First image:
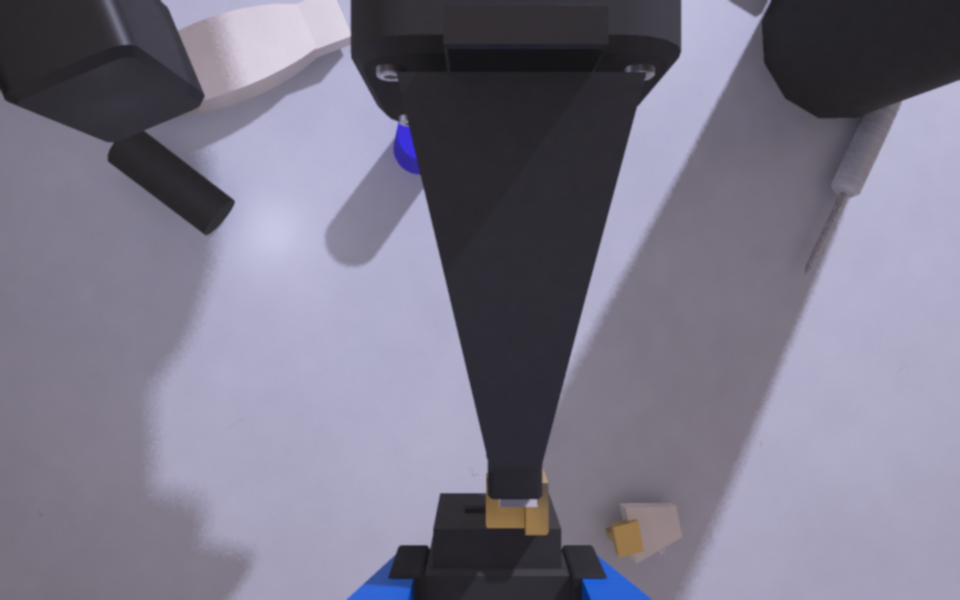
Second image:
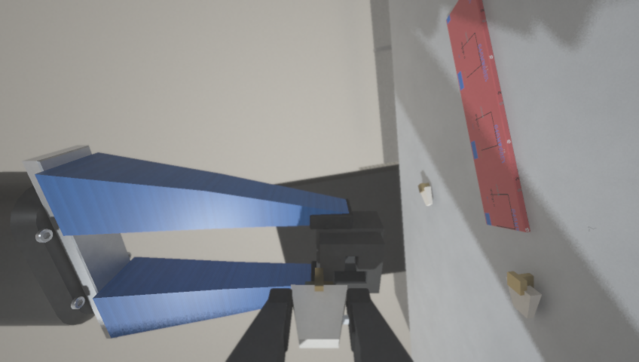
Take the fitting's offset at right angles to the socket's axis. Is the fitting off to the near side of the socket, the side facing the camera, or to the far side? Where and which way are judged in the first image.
near
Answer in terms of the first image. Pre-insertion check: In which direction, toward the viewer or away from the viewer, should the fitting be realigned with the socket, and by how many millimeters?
Away from the viewer, 12.6 mm
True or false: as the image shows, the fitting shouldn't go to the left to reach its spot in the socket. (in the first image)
False
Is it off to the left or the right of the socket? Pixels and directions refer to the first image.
right
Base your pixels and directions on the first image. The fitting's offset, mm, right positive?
4.0 mm
